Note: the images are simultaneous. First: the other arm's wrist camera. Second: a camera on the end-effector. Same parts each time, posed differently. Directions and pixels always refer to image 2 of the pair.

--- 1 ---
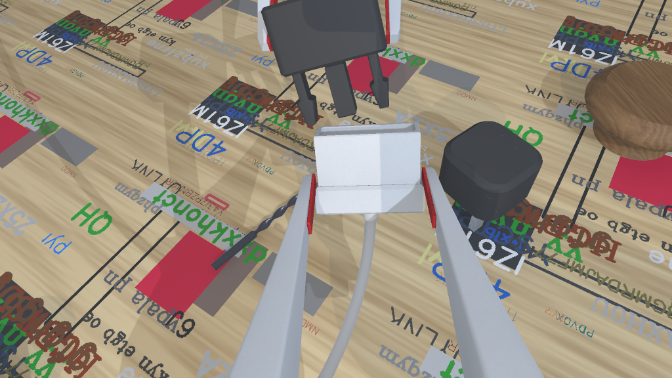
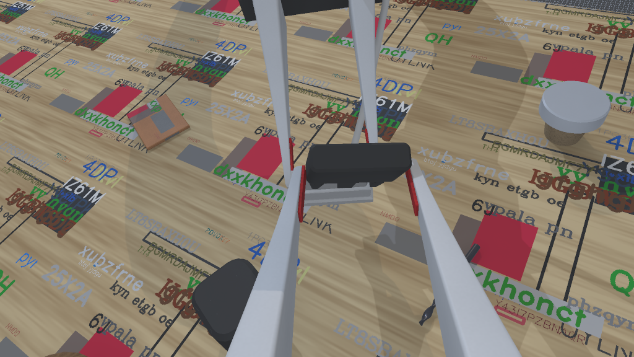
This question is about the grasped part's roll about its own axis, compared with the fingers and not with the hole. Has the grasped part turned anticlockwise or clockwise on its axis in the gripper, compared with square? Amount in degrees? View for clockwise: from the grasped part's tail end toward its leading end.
0 deg

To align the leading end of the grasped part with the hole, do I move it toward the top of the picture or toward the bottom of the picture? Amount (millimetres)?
Up, 1.3 mm

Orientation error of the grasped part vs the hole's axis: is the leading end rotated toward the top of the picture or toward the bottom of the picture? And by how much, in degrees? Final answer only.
0 deg

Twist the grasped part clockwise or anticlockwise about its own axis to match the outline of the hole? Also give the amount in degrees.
0 deg

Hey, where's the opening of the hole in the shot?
x=330, y=179

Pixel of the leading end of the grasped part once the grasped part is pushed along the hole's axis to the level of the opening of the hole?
x=344, y=182

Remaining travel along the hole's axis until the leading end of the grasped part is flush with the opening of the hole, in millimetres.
5.5 mm

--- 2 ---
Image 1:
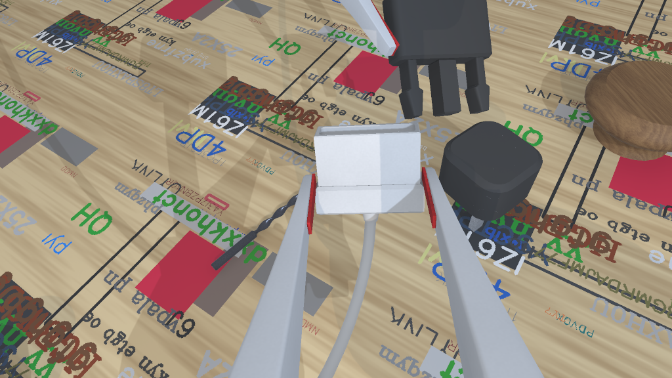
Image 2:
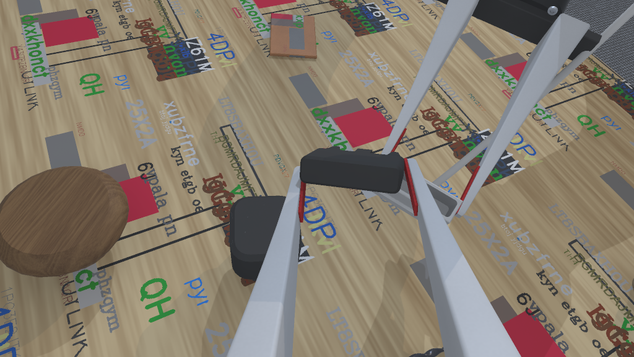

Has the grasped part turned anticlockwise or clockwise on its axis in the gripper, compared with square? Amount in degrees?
Clockwise, 9 deg

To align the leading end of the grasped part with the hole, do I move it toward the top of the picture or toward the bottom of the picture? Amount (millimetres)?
Down, 14.6 mm

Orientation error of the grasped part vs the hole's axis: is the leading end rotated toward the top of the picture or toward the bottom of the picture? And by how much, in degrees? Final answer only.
Up, 23 deg

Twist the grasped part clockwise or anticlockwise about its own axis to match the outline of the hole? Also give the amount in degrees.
Clockwise, 25 deg

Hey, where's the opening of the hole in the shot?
x=419, y=189

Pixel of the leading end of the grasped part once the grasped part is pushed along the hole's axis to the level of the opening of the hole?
x=364, y=159

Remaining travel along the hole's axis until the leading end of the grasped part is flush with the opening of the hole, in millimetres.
3.7 mm

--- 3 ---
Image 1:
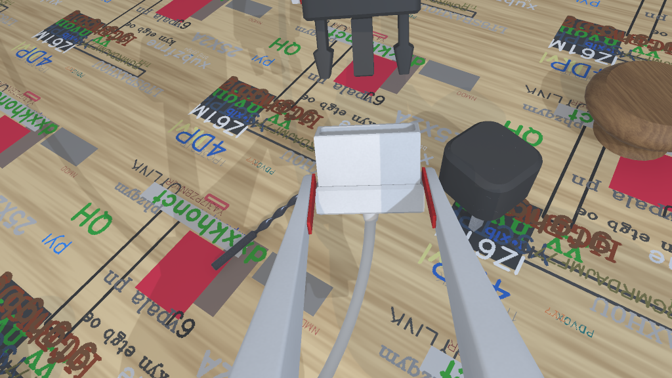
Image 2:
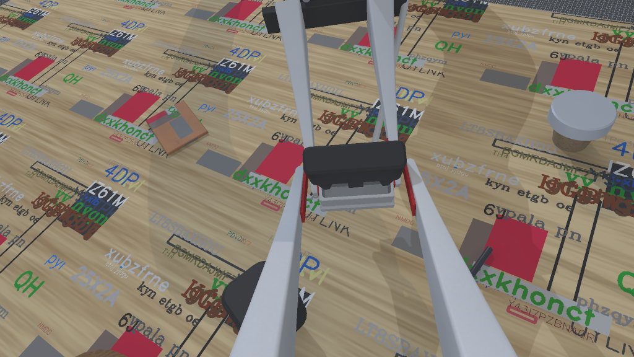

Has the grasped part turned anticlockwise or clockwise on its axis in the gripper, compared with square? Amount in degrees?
0 deg

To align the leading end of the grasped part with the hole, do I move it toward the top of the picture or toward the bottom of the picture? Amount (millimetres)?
0.0 mm

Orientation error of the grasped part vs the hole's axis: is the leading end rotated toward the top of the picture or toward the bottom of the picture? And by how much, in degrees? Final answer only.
0 deg

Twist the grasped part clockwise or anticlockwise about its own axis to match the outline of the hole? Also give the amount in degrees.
0 deg

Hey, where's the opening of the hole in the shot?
x=355, y=187

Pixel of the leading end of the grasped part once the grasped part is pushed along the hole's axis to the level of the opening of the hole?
x=355, y=187

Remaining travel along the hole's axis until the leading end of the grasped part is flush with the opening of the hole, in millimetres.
19.3 mm

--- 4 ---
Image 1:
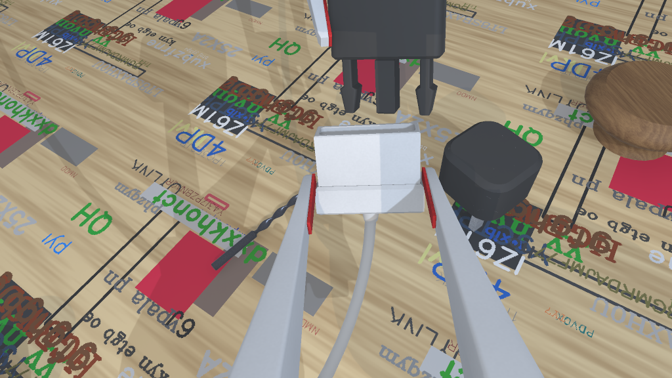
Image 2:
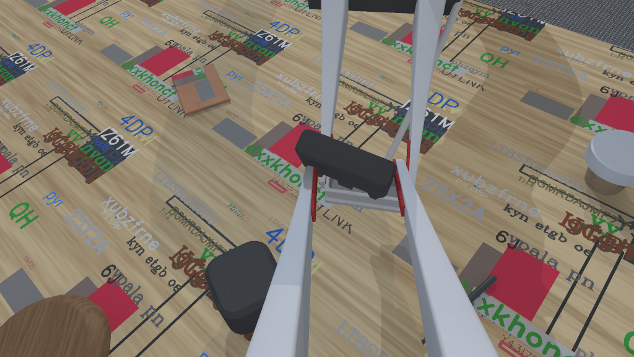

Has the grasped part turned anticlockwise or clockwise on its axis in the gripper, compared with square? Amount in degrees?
Clockwise, 26 deg

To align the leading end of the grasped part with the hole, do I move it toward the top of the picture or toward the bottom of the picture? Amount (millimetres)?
Down, 0.9 mm

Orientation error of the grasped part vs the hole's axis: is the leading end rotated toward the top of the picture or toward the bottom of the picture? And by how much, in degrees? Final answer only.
0 deg

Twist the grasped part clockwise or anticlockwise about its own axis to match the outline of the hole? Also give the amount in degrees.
Anticlockwise, 15 deg

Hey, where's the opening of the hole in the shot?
x=365, y=184

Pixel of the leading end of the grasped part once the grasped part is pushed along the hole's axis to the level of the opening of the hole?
x=348, y=182

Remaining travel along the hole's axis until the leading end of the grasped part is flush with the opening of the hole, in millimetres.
6.1 mm
